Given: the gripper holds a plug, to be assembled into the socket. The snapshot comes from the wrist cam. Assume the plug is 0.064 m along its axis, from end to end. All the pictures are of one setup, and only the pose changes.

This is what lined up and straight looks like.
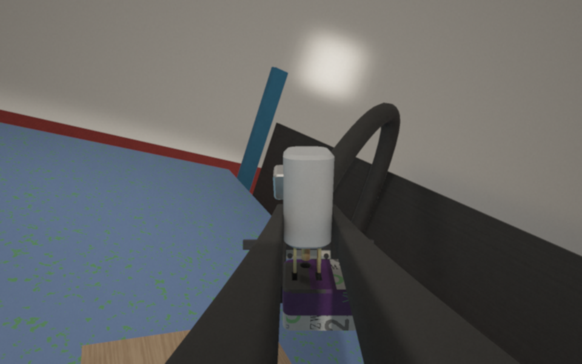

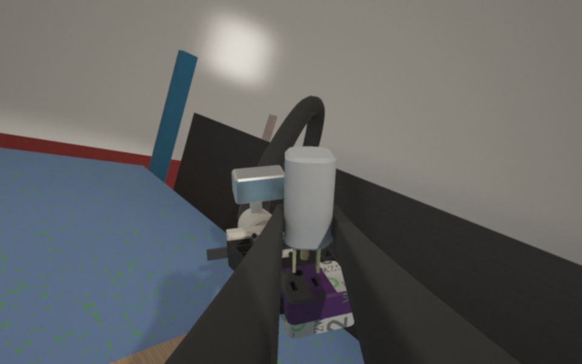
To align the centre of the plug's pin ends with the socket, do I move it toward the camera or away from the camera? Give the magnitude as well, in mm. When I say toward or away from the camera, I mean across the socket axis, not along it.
Away, 2.3 mm

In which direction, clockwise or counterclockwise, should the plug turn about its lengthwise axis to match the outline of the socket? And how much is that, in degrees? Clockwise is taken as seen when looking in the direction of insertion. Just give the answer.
Counterclockwise, 16°

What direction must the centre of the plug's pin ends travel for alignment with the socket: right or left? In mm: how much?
Left, 1.7 mm
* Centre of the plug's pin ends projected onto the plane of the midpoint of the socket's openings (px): (304, 280)
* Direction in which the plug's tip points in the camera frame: [-0.02, 0.95, 0.30]
